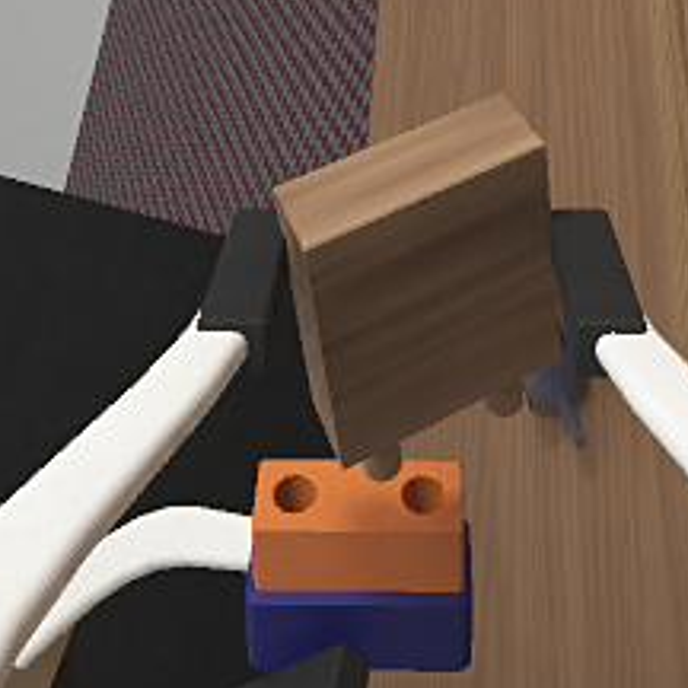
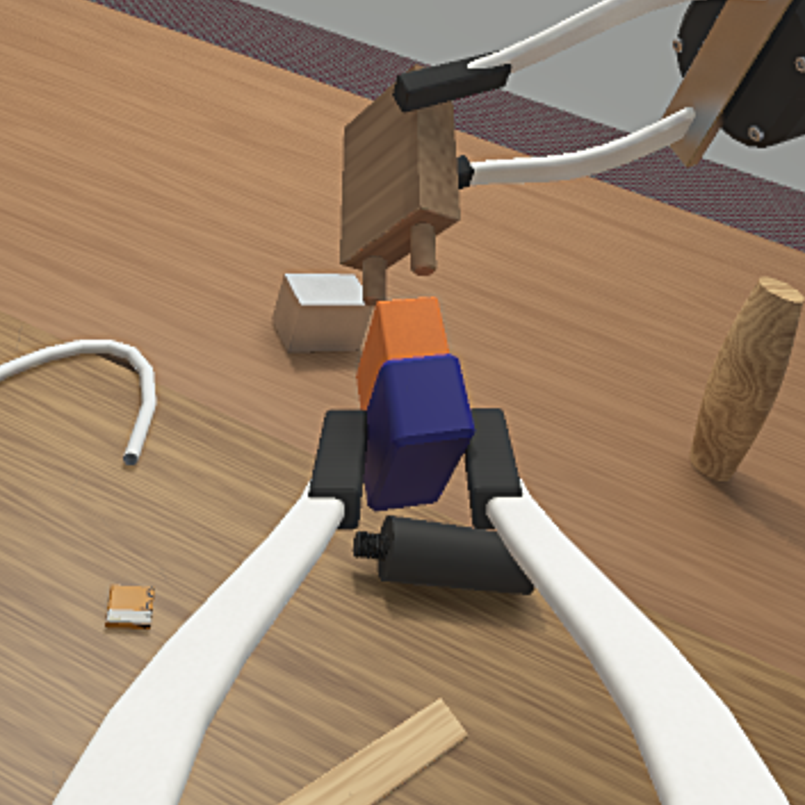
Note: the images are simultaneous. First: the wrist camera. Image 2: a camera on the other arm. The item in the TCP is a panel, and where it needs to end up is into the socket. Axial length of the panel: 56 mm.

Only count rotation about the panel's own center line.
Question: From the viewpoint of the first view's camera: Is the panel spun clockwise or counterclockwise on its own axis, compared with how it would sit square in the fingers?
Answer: Counterclockwise
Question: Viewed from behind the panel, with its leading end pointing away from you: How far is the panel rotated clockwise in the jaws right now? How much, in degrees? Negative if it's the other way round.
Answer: -25
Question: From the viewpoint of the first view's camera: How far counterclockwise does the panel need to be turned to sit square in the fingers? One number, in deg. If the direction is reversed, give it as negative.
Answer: -25
